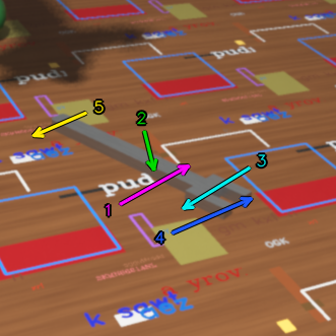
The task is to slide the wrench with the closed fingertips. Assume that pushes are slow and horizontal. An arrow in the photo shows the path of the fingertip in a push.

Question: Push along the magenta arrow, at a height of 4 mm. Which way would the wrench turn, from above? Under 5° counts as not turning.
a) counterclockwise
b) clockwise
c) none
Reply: a
